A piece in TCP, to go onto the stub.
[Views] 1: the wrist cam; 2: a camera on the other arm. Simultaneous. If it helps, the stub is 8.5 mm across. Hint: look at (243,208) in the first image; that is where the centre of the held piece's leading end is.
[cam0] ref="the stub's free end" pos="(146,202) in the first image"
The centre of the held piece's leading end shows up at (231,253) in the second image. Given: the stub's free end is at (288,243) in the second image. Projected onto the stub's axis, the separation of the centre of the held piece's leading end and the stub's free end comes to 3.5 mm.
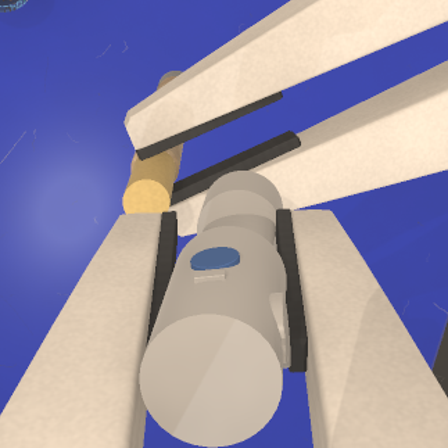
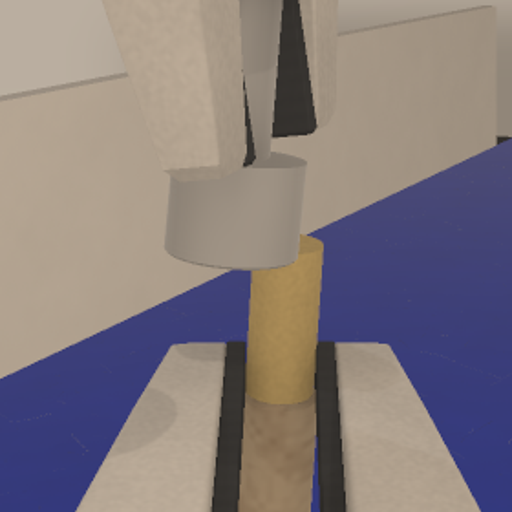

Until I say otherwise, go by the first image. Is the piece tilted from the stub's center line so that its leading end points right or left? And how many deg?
Right, 5°
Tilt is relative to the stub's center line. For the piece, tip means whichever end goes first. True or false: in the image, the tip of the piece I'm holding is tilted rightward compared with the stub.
True
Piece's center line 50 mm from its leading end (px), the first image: (214,360)
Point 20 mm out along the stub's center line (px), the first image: (134,247)
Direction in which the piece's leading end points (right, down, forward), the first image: [0.03, -0.15, 0.99]
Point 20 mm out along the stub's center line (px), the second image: (298,79)
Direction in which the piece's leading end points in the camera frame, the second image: [-0.10, 0.99, 0.08]
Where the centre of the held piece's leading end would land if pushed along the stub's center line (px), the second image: (229,286)
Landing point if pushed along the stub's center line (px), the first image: (242,201)
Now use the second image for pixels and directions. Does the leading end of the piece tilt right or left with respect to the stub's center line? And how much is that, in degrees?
Left, 2°
